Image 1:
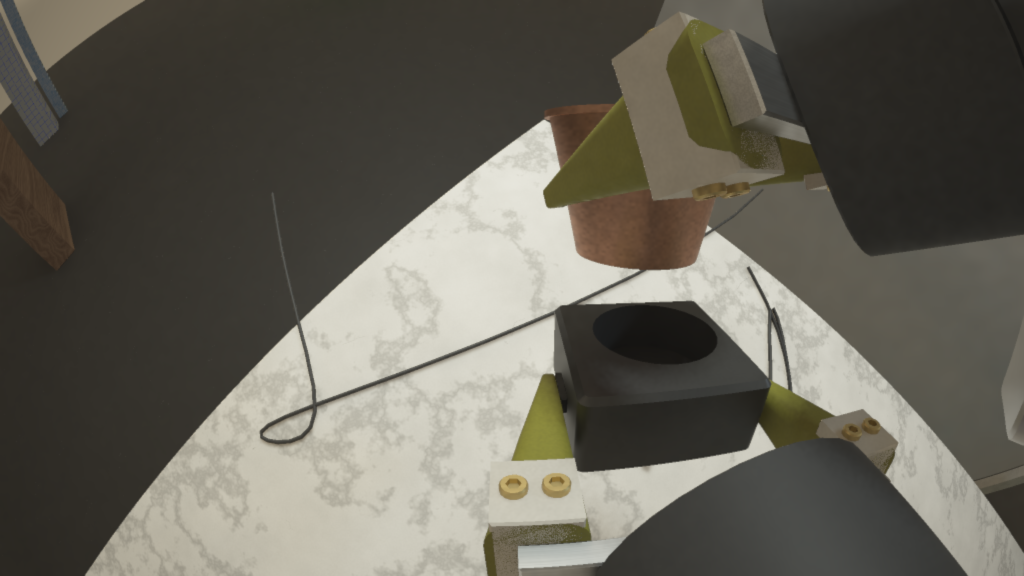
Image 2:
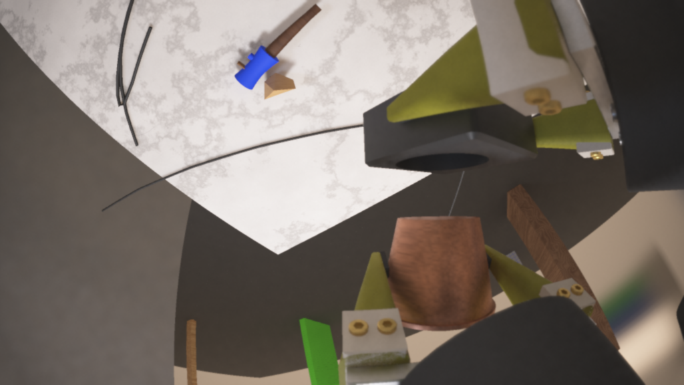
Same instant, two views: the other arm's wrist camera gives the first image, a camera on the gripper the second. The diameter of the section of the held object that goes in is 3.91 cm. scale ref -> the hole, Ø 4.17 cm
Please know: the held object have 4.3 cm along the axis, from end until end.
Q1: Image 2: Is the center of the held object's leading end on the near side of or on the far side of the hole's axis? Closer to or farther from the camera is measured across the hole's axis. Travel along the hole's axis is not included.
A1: far side
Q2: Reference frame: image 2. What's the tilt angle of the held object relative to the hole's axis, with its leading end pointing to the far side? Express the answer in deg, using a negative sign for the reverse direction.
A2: -1
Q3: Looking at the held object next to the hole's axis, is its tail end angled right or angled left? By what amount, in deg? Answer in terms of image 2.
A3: left, 1°
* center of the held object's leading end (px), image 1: (636, 252)
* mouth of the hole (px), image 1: (655, 330)
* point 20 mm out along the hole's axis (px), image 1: (662, 272)
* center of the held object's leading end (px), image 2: (438, 217)
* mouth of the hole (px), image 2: (442, 163)
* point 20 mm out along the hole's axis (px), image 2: (444, 209)
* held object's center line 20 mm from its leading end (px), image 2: (437, 259)
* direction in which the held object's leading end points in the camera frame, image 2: [0.00, -1.00, 0.05]
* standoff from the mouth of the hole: 23.8 mm
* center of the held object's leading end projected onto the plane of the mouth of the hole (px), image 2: (436, 167)
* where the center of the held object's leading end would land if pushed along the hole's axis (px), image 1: (630, 319)
